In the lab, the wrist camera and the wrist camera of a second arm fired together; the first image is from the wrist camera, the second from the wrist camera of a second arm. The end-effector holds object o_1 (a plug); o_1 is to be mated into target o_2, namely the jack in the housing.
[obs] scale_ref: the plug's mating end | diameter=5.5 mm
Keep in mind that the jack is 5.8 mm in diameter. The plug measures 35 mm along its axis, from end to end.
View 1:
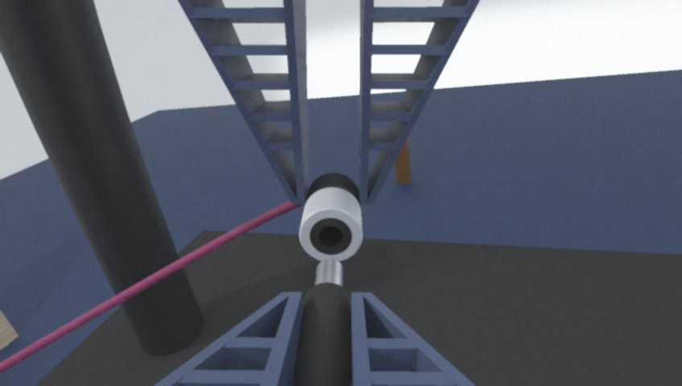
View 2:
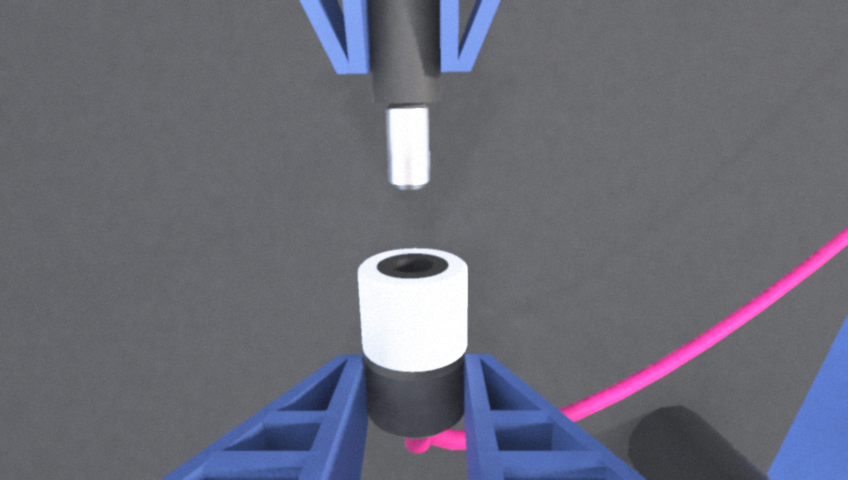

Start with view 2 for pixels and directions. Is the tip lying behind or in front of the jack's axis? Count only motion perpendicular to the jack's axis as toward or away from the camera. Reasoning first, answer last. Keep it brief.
View 2: tip at [409, 186], jack at [412, 265]
View 1: tip at [330, 267], jack at [330, 236]
Let g be the gap along the axis, d the offset away from view 2's camera, and s the offset to the right in view 2
s ≈ -0.2 mm
In view 2 it looks 10.6 mm out along the axis: 0.94 g + 0.35 d = 10.6
In view 1 it looks 6.6 mm out along the axis: 0.5 g + 0.86 d + 0.11 s = 6.6
Solving: g = 10.7 mm, d = 1.5 mm
Final answer: behind
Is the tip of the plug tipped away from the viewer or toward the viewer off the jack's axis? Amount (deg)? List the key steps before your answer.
Tip at [409, 186]
20 mm back along its center line: [404, 25]
If it were straight, that would be at [404, 25]
The difference has a component of 0.0 px toward the viewer
At about 0.86 px/mm, that's 0.0 / 0.86 = 0.0 mm
Its tail end leans asin(0.0 / 20) = 0° that way
Final answer: 0°
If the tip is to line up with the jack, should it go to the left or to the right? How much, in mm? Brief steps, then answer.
Tip at [409, 186], jack at [412, 265]
Gap along the axis ≈ 10.8 mm
Pushed straight in, it lands at [411, 261]
Its miss has a component of 1.2 px to the left
Scale that way ≈ 7.17 px/mm
Offset = 1.2 / 7.17 = 0.2 mm
Final answer: 0.2 mm right
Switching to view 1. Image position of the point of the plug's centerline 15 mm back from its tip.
[326, 316]
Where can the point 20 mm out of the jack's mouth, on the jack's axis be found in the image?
[326, 289]
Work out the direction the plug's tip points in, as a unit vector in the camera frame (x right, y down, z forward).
[0.01, -0.40, 0.92]
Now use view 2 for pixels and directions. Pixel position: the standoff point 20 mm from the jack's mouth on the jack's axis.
[408, 116]
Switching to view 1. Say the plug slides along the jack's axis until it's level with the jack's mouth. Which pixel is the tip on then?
[331, 241]
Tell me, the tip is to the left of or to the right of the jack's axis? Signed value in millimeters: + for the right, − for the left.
0.3
